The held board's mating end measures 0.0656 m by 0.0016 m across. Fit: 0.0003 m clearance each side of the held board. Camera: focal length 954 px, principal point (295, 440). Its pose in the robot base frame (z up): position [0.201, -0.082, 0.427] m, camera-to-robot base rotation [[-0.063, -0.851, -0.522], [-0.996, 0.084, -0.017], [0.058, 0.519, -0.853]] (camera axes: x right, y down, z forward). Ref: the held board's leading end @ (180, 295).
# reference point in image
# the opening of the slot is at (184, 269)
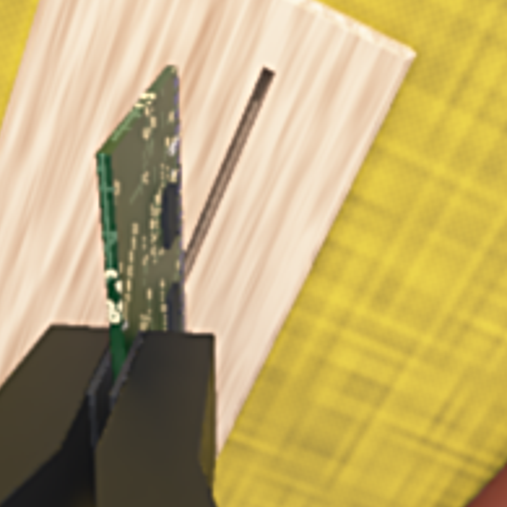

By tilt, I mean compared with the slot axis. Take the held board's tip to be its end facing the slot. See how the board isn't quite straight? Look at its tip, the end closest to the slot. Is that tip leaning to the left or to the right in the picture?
Right

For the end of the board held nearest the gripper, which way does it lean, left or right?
left
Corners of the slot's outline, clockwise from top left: (260, 71), (274, 77), (121, 433), (110, 429)

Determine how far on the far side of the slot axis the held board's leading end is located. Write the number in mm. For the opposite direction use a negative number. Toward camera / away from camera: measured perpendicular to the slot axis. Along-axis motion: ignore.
0.1
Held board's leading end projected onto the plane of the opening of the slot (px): (183, 270)

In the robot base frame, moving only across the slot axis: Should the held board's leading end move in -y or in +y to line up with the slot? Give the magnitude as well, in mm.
-y, 0.2 mm
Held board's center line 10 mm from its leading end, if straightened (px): (177, 323)

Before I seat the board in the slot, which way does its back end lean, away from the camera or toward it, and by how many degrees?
Away from the camera, by 3.3 degrees.

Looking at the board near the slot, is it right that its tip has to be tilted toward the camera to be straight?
No

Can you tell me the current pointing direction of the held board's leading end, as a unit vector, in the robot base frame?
[0.03, -0.13, -0.99]

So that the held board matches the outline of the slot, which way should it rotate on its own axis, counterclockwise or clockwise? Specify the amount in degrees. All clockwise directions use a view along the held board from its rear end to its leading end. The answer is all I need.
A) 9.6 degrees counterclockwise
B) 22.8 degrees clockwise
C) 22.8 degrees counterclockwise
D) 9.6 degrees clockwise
B

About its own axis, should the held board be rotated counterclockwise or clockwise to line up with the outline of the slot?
Clockwise

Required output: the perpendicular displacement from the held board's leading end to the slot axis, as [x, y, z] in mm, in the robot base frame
[0.1, -0.2, 0.0]
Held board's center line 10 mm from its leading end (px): (168, 325)
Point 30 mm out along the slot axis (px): (175, 353)
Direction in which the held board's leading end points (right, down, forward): [0.07, -0.55, 0.83]
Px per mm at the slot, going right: 6.4
